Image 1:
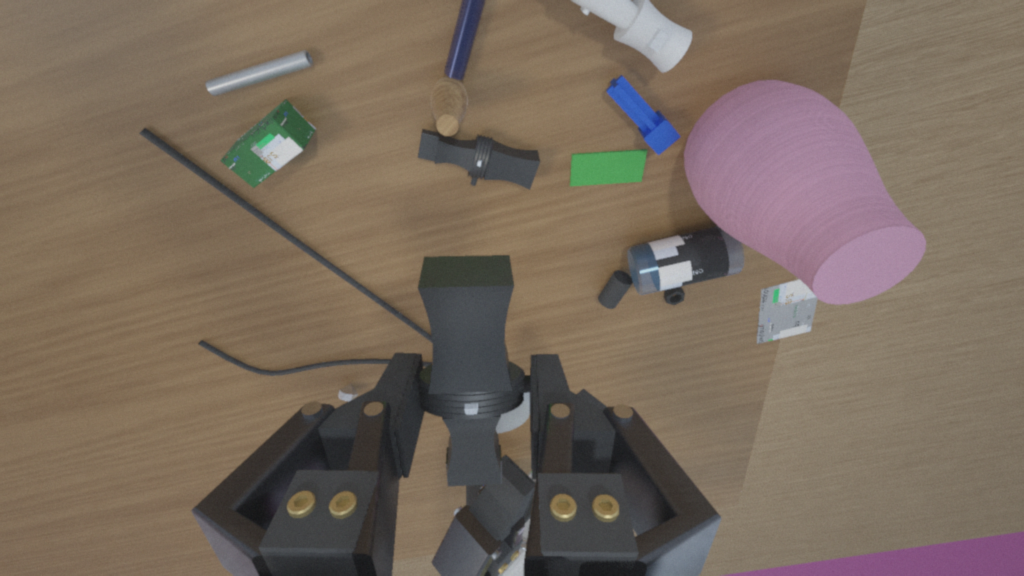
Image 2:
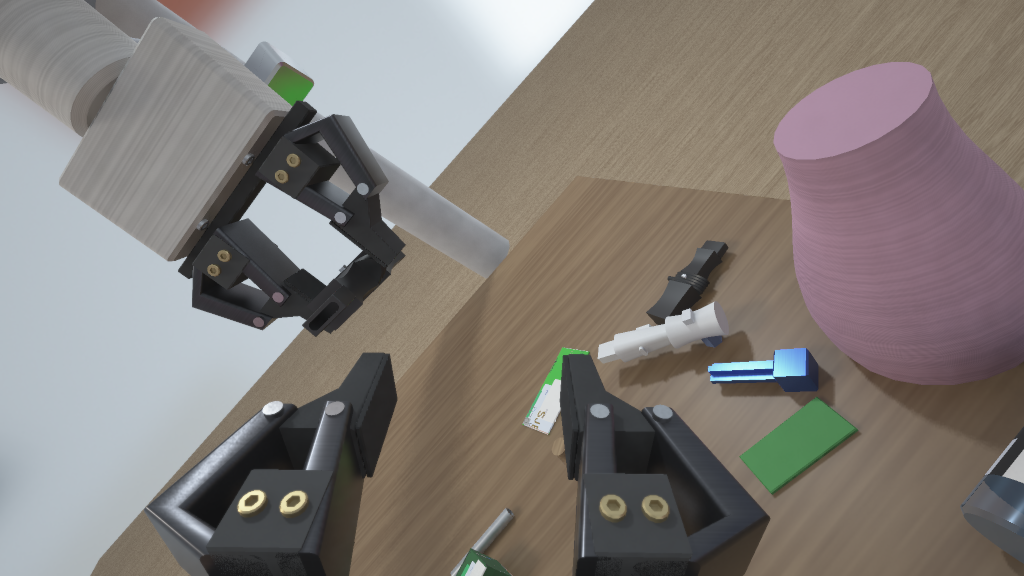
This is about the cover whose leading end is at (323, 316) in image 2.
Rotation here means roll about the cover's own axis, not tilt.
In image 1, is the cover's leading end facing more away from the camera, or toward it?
Away

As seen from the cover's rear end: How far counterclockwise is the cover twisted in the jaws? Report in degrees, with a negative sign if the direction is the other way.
5

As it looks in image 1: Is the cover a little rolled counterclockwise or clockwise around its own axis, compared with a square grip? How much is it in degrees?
Counterclockwise, 5°

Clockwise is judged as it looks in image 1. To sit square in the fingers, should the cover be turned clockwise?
Yes
